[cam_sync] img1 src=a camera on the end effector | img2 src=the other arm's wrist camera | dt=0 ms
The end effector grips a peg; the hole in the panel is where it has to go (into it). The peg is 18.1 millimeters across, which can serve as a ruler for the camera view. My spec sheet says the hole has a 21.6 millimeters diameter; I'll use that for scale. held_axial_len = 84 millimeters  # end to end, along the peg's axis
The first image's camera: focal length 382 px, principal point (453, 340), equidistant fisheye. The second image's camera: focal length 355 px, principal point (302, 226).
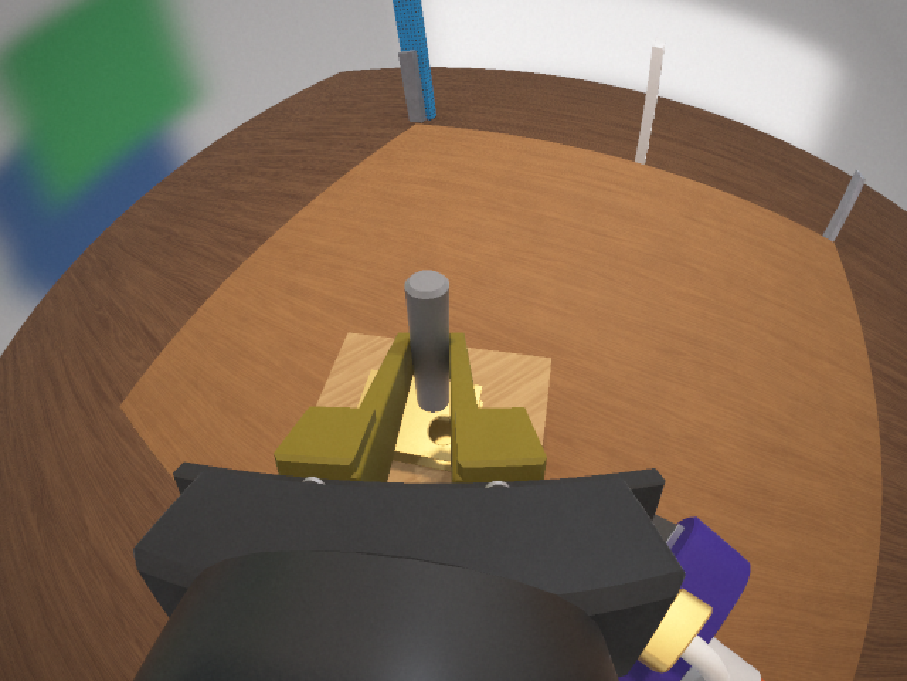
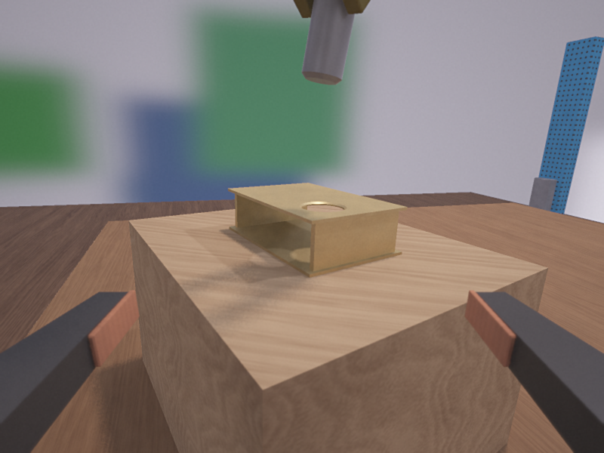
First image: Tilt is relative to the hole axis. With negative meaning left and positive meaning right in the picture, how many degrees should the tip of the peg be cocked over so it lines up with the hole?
7°
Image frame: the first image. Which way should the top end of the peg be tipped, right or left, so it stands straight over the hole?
It should be tipped left.
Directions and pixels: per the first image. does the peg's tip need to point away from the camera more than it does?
yes
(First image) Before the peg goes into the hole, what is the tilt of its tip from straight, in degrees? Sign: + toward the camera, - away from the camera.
+5°
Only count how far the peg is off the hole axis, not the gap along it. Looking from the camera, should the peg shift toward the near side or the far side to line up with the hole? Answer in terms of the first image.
Far side
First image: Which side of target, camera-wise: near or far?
Near.
